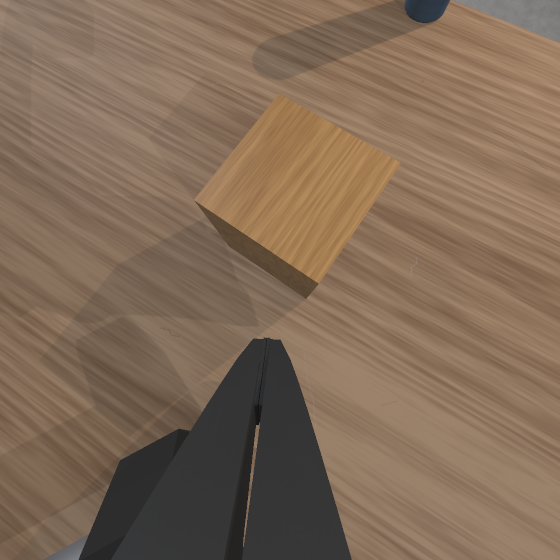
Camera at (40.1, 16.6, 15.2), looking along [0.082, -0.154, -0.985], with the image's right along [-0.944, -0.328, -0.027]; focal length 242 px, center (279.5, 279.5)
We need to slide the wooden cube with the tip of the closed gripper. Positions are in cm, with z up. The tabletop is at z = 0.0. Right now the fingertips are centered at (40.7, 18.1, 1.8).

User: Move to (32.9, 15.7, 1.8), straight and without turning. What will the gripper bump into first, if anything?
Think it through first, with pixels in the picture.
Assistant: Path of the gripper's tip: (267, 346) to (421, 352)
Height above the table: 1.8 cm to 1.8 cm
Nothing is in the way.
Answer: Nothing

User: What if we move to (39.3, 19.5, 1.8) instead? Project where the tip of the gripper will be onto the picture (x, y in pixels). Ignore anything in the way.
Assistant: (283, 381)

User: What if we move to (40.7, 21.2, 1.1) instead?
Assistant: (249, 399)
